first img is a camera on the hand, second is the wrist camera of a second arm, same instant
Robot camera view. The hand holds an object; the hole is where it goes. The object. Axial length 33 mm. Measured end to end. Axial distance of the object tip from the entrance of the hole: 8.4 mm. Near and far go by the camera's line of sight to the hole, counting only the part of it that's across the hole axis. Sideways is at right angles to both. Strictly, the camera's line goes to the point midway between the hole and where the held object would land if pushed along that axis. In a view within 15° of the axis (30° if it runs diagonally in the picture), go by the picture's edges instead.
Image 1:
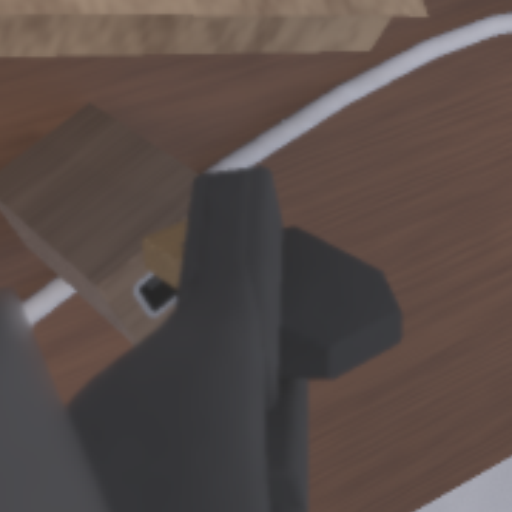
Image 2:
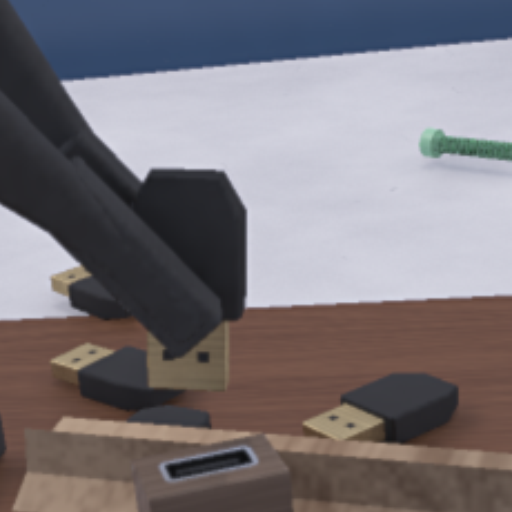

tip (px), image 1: (182, 236)
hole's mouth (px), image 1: (181, 271)
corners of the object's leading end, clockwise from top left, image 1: (140, 237), (218, 205), (221, 236), (144, 269)
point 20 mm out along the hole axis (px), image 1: (263, 336)
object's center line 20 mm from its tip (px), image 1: (285, 297)
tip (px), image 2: (188, 384)
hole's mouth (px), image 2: (208, 464)
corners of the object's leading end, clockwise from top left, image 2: (153, 376), (229, 380), (225, 392), (147, 388)
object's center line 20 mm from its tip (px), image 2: (187, 261)
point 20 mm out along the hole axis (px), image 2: (194, 340)
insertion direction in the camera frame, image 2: [0.10, 0.90, 0.42]
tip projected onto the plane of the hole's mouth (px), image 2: (194, 433)
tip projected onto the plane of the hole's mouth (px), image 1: (149, 212)

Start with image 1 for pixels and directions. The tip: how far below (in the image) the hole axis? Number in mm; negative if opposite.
-4

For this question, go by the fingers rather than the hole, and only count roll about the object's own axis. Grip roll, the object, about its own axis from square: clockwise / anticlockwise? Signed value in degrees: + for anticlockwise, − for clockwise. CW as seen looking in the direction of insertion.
-10.1

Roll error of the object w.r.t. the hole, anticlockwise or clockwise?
clockwise

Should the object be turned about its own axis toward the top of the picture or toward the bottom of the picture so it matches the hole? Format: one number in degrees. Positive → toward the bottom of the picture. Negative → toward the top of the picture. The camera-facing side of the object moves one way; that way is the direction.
+22.5

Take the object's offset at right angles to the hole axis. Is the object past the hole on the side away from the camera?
No

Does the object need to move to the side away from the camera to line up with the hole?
Yes

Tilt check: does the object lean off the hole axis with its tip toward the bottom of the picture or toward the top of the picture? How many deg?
4.4 deg down

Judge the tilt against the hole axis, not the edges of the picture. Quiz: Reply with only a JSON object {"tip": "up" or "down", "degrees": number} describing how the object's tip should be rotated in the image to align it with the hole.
{"tip": "up", "degrees": 4.4}

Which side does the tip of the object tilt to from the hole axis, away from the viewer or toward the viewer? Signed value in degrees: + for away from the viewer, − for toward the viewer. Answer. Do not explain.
-3.2

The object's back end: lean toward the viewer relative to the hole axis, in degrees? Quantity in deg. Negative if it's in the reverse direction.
-3.2
